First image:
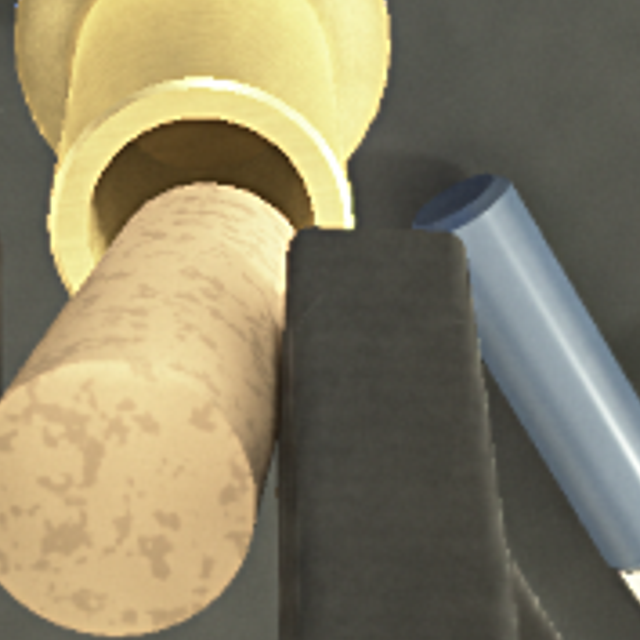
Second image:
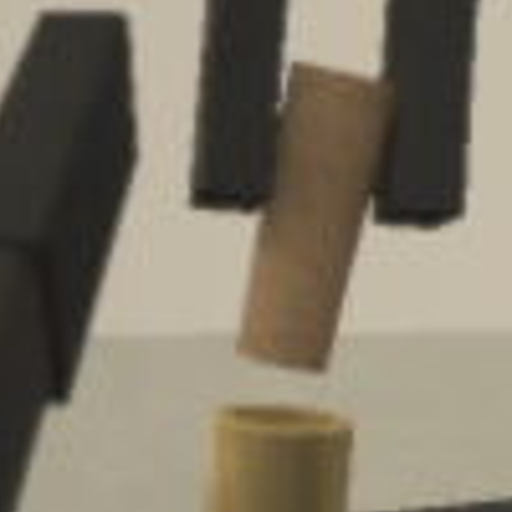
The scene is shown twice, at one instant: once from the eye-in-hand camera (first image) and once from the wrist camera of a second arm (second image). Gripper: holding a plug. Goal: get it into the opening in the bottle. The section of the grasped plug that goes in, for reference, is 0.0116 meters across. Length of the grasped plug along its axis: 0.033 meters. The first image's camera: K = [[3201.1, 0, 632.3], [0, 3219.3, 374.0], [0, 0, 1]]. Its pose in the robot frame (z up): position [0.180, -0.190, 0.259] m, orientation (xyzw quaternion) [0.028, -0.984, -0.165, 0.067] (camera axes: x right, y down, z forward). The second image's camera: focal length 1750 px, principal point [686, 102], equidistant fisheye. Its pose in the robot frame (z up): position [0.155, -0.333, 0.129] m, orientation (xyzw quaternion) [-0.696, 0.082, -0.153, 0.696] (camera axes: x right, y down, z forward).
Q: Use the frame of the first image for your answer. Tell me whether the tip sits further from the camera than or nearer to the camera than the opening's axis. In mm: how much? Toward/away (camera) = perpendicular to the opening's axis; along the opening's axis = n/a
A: further, 1 mm

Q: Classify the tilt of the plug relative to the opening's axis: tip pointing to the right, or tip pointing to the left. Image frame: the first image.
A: right

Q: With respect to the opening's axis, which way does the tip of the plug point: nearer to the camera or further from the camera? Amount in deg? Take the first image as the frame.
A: further, 1 deg

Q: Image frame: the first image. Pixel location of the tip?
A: [210, 281]

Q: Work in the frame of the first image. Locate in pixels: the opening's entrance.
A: [201, 227]

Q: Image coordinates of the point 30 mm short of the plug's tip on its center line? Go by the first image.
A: [120, 477]

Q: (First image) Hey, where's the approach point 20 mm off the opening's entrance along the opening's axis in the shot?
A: [200, 347]

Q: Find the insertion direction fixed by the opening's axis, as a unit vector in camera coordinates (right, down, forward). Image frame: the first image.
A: [-0.12, -0.33, 0.94]

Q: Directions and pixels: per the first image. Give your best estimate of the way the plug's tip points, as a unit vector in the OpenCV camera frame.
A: [0.00, -0.31, 0.95]

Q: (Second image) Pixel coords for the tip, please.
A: [281, 360]

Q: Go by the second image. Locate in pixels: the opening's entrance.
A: [282, 416]

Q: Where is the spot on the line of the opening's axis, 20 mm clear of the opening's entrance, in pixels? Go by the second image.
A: [296, 238]

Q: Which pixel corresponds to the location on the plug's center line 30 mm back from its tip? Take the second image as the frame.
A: [339, 98]

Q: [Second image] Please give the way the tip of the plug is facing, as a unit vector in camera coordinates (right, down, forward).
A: [-0.22, 0.97, -0.04]

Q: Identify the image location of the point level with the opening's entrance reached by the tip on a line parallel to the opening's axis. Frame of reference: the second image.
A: [276, 414]

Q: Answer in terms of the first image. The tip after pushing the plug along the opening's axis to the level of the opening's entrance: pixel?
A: [210, 247]
